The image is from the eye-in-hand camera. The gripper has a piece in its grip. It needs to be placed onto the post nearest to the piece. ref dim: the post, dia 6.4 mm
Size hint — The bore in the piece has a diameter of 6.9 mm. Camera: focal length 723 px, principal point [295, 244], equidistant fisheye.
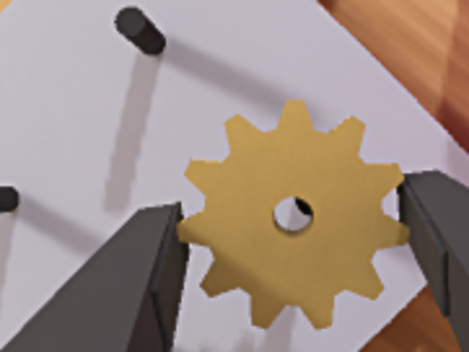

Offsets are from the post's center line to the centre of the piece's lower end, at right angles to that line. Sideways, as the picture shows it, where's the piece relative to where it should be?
Too far left
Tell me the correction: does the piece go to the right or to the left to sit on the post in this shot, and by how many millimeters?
To the right, 4 millimeters
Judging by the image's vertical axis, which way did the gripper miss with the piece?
Down
